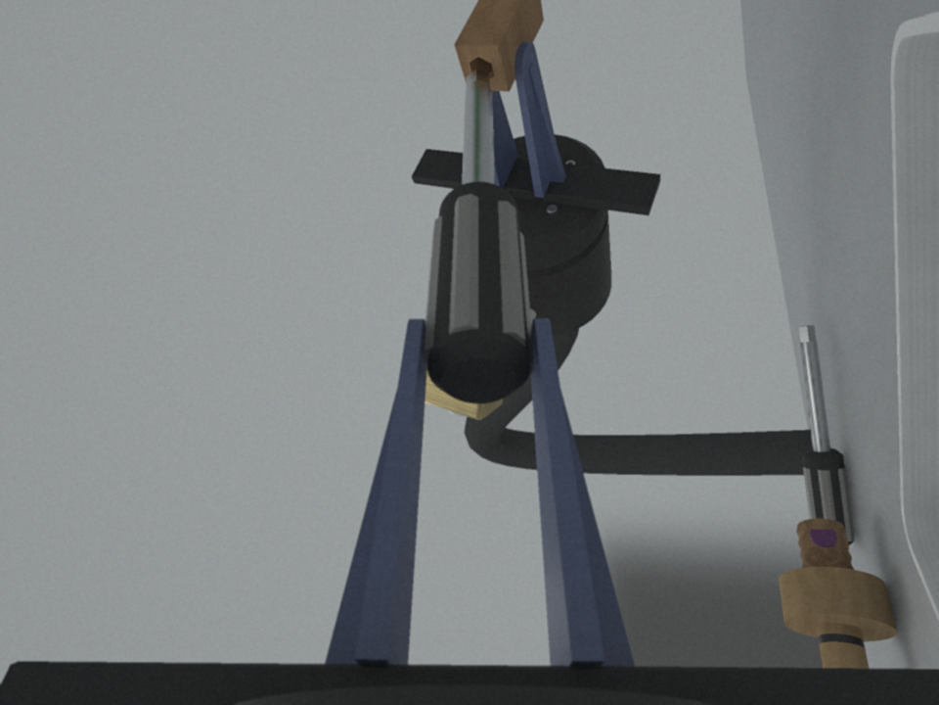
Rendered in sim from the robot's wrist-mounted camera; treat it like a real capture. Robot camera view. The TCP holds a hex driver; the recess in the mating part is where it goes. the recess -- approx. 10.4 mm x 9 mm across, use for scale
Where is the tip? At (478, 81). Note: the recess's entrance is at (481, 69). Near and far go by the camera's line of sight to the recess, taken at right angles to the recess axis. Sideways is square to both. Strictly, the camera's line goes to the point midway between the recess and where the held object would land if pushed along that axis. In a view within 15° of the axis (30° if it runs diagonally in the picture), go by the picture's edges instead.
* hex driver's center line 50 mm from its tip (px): (478, 154)
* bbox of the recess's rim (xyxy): [469, 57, 494, 81]
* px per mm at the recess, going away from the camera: 2.1
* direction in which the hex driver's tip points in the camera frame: [0.01, -0.77, 0.64]
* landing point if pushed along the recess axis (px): (482, 72)
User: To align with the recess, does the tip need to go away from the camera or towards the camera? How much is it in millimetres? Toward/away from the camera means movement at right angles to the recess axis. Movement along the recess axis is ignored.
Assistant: towards, 1.2 mm
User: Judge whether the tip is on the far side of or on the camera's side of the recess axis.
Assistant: far side
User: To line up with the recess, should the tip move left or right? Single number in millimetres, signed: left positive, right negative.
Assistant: 0.9
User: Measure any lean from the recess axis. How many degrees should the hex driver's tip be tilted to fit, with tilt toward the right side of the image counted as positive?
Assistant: 11.5°
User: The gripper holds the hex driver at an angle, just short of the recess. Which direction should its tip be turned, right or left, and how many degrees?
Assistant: Right, 11.5 degrees
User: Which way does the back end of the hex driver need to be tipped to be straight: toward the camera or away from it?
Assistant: The back end needs to be tipped away from the camera.
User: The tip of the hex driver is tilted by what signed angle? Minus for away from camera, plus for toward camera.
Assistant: -26.1°
